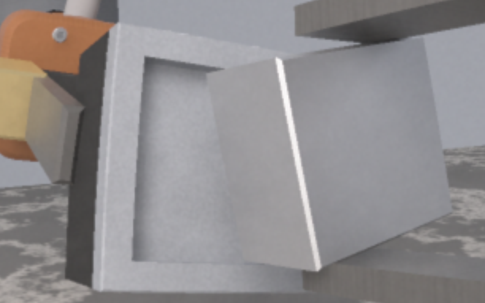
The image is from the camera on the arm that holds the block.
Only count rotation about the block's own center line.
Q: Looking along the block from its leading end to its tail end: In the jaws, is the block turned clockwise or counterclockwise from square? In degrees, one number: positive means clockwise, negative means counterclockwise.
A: 11
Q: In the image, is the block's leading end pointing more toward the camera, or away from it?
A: away
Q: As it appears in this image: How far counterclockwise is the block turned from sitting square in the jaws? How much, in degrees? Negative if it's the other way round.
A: 11
